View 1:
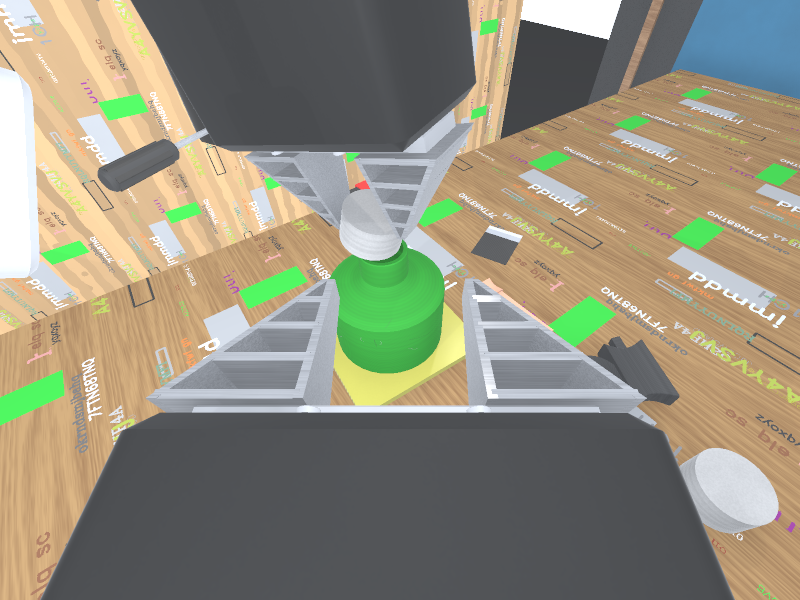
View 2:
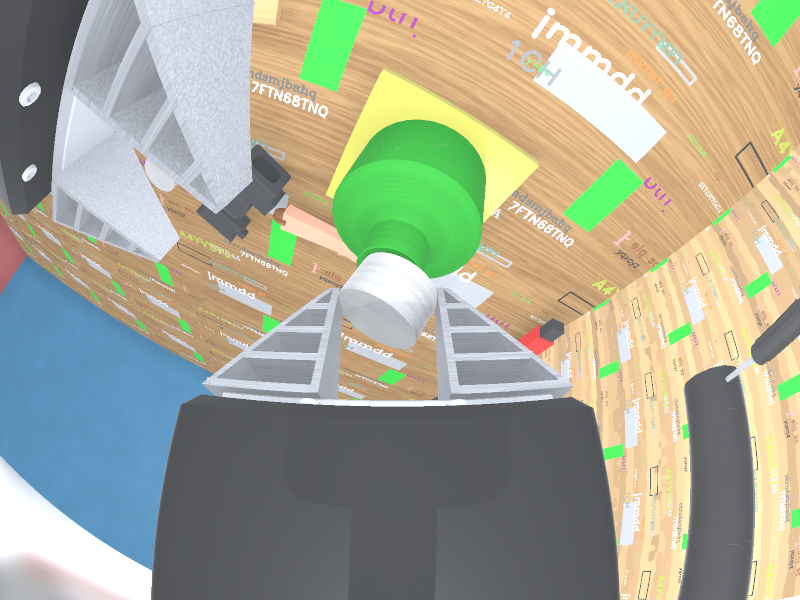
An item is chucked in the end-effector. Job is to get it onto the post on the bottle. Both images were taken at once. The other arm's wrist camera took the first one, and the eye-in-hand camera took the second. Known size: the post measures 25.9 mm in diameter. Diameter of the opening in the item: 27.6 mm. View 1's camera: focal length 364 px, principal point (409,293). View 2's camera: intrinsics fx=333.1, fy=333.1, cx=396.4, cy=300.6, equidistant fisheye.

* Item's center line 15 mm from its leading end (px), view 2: (378,315)
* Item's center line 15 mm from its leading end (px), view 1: (375,214)
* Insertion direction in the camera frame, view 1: [0.02, 0.67, 0.74]

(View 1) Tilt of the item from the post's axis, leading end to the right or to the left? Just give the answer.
Left

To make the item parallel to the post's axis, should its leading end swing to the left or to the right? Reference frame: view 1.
Right
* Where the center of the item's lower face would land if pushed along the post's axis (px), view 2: (403,271)
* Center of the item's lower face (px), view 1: (370,237)
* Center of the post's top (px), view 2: (388,271)

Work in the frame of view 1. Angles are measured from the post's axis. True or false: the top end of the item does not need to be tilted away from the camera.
False

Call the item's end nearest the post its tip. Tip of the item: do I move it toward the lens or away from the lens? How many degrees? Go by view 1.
Toward the lens, 8°

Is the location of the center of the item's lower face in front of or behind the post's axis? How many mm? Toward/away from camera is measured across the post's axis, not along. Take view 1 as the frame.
Behind, 2.4 mm

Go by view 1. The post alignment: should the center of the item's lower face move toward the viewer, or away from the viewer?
Toward
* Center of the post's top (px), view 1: (382,248)

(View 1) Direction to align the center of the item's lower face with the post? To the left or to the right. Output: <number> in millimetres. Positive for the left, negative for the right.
-5.4
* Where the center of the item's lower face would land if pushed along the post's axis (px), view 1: (371,246)
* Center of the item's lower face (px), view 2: (399,284)
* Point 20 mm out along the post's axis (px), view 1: (379,216)
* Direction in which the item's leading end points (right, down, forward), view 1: [-0.22, 0.58, 0.79]
